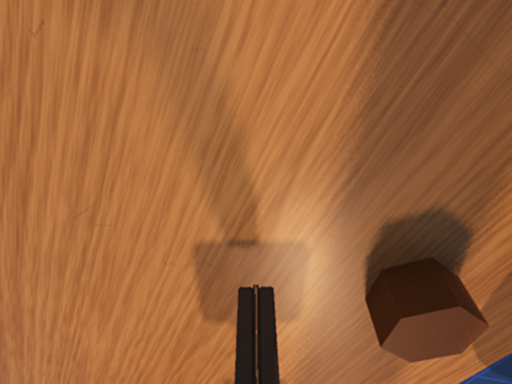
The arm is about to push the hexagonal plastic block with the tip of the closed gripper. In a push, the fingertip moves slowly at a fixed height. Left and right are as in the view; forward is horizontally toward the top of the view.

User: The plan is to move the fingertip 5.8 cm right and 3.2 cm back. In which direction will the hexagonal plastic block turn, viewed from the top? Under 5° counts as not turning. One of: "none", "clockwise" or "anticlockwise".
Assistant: anticlockwise

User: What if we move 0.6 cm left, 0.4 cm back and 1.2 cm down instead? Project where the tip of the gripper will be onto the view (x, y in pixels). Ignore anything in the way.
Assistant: (240, 284)
